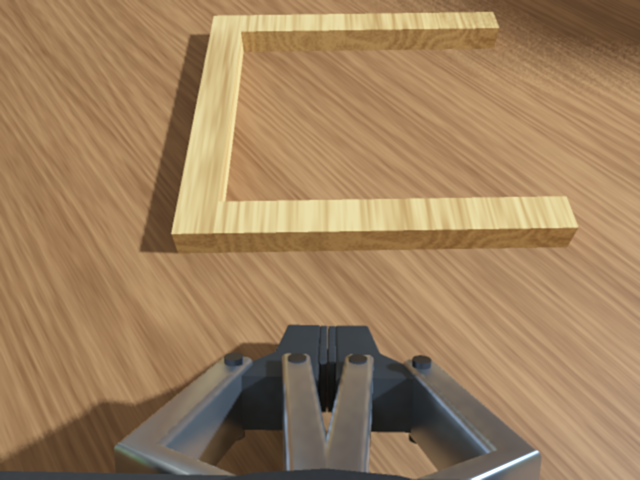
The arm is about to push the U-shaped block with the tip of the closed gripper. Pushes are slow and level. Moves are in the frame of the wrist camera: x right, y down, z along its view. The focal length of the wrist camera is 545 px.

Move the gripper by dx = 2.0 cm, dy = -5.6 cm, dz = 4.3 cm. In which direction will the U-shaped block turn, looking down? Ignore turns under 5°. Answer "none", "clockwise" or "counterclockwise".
counterclockwise
